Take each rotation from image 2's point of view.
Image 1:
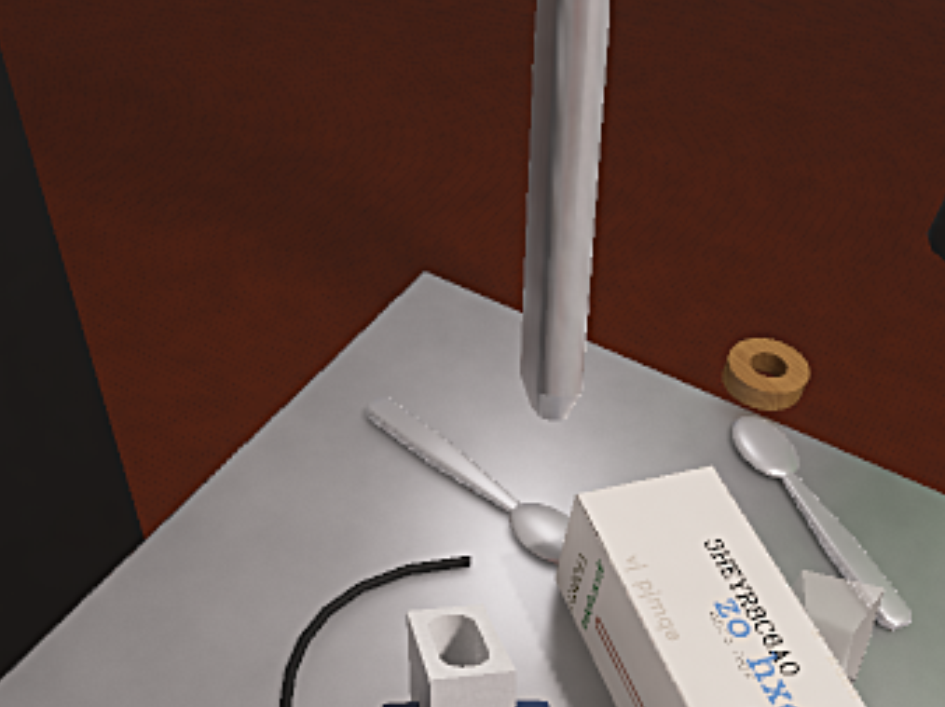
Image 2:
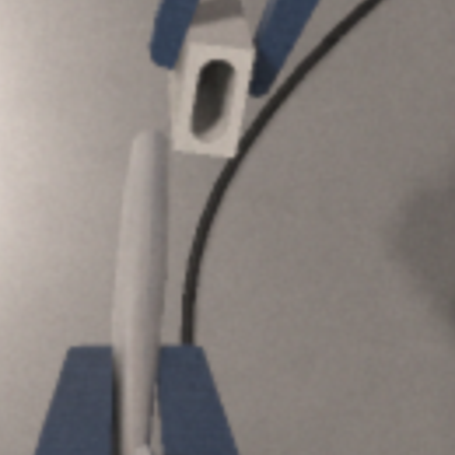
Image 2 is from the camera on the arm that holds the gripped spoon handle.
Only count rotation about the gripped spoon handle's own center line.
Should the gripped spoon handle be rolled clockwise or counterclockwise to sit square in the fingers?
counterclockwise
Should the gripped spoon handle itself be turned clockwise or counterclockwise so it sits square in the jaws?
counterclockwise
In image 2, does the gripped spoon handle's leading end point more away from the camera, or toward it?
away
